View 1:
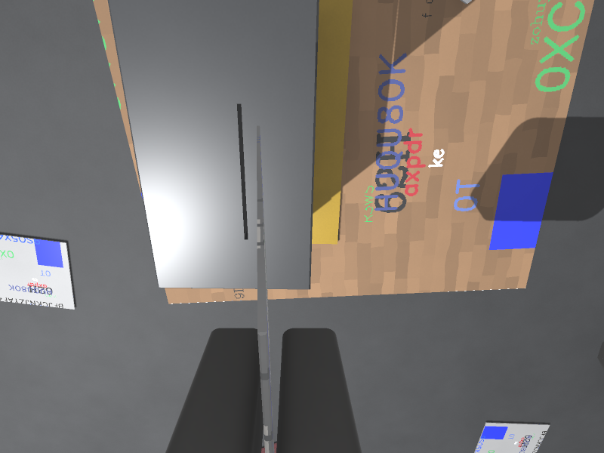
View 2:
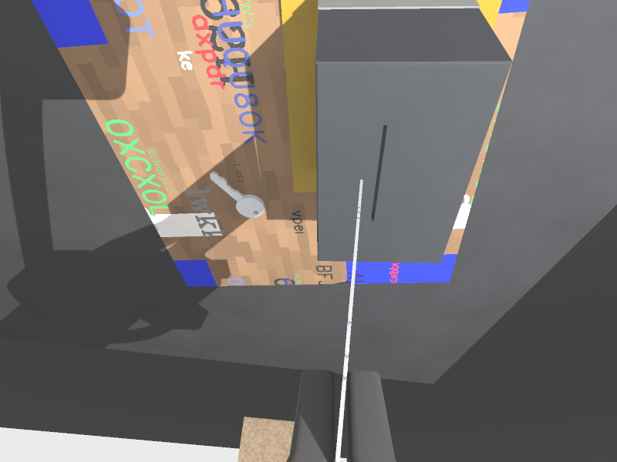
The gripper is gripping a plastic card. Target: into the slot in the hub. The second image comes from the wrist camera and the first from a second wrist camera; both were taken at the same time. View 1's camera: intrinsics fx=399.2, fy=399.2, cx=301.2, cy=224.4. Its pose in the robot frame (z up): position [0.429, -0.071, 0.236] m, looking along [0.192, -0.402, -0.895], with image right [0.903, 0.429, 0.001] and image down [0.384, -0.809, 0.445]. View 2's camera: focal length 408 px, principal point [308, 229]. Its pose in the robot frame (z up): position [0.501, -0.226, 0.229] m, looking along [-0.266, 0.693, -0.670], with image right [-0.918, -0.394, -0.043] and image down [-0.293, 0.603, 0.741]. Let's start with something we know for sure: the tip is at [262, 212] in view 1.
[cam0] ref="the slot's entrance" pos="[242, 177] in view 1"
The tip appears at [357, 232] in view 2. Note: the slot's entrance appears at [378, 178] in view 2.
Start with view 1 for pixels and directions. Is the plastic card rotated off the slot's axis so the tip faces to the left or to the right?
Left
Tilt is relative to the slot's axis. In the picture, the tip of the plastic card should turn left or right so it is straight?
right
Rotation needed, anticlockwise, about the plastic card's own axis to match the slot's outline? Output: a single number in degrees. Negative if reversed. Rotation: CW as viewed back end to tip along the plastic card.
-1
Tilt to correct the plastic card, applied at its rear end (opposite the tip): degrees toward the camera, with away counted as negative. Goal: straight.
-2°
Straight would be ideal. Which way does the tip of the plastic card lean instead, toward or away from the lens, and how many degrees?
Away from the lens, 2°
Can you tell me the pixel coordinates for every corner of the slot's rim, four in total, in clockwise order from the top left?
[236, 106], [241, 106], [248, 238], [244, 238]
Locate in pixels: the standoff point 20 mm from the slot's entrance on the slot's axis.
[235, 197]
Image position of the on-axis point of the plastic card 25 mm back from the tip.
[263, 252]
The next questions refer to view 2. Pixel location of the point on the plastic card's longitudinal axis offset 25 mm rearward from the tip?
[353, 285]
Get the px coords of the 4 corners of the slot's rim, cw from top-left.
[383, 127], [387, 127], [374, 219], [370, 219]
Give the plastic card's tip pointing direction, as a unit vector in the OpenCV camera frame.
[0.14, -0.74, 0.66]
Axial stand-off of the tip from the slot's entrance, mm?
32.0 mm
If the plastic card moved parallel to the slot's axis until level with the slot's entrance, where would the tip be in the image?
[354, 178]
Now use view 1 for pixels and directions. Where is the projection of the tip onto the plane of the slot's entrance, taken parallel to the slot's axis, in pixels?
[269, 177]
